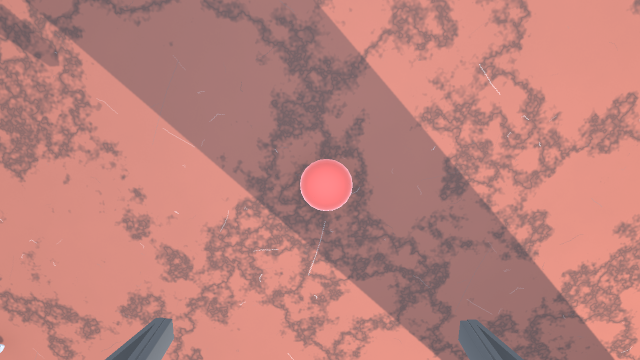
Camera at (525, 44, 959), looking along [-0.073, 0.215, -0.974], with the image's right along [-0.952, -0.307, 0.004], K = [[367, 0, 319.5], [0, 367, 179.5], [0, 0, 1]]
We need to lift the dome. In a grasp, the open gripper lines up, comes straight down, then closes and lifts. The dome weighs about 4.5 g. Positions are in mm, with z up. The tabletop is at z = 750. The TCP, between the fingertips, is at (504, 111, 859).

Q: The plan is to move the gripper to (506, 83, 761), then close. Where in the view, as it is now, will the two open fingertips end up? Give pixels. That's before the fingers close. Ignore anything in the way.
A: (249, 174) and (409, 175)

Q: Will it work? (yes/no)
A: no
